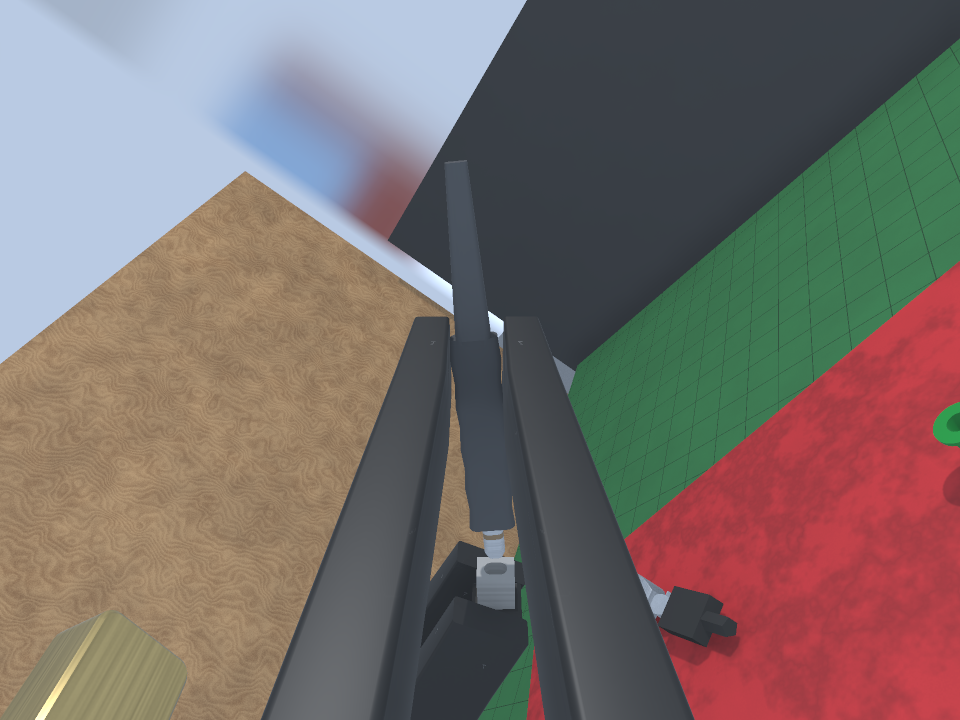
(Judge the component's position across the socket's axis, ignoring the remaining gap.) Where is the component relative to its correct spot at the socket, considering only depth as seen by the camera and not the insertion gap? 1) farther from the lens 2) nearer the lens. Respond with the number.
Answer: 1
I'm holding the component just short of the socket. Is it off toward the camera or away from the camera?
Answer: It's off away from the camera.
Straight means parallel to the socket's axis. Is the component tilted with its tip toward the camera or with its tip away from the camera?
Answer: It's tilted 7° with its tip toward the camera.
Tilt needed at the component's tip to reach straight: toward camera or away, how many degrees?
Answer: Away, 7°
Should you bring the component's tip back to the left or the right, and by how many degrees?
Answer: The left, 3°
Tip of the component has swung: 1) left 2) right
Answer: 2
